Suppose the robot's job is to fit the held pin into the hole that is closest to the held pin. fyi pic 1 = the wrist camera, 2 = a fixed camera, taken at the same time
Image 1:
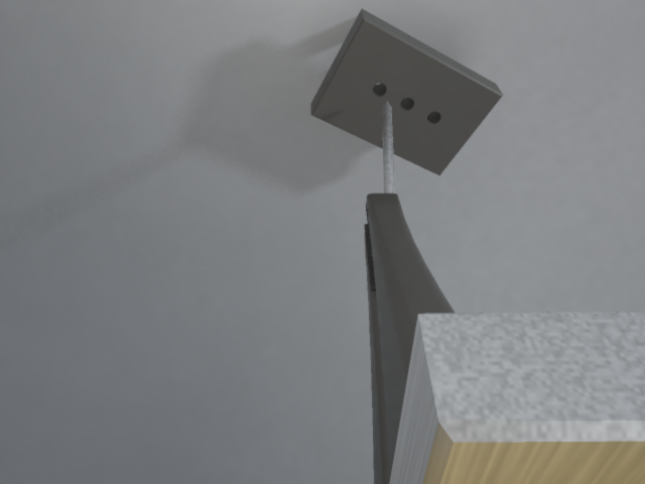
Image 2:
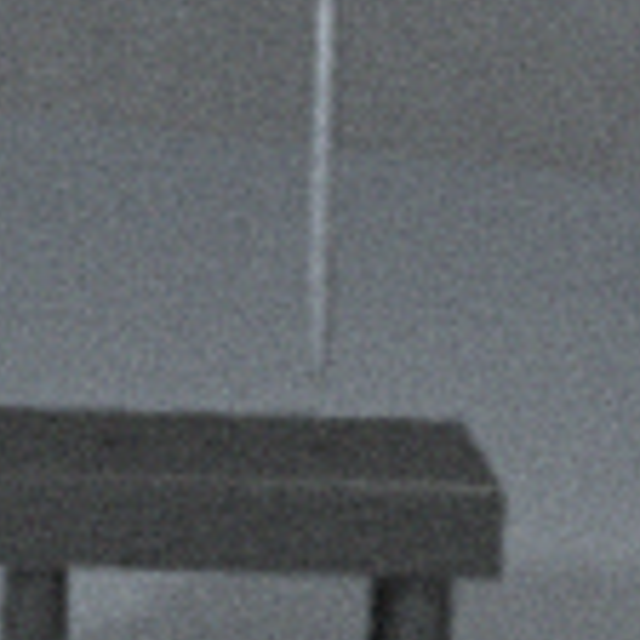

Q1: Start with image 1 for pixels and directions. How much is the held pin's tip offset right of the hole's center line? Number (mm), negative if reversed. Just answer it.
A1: 1

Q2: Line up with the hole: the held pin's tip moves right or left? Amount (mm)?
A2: left, 1 mm

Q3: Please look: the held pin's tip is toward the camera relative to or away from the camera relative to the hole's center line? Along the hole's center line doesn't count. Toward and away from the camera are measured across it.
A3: away

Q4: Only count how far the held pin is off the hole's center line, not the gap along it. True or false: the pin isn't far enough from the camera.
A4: False

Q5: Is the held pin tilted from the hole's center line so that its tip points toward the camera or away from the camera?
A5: toward

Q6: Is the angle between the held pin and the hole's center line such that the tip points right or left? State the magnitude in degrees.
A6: right, 6°

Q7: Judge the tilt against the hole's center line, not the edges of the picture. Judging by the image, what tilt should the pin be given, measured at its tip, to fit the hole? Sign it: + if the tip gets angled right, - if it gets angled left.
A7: -6°

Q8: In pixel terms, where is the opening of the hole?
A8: [379, 89]

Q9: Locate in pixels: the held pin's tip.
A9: [386, 100]

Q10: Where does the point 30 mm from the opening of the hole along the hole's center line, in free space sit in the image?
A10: [392, 149]

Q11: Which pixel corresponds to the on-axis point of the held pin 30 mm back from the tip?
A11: [389, 180]

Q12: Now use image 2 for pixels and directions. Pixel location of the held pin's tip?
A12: [317, 389]

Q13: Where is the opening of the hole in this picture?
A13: [333, 448]

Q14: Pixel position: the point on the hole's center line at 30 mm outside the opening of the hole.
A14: [350, 80]

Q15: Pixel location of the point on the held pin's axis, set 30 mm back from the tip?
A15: [328, 18]

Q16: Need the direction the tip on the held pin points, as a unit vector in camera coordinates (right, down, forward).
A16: [-0.03, 1.00, 0.02]

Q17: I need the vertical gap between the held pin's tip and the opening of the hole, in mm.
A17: 5 mm

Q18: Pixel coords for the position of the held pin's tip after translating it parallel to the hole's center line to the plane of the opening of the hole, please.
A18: [314, 447]

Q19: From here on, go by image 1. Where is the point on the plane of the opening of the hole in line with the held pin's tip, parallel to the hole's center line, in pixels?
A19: [384, 92]

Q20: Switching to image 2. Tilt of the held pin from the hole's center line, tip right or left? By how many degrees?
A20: right, 1°
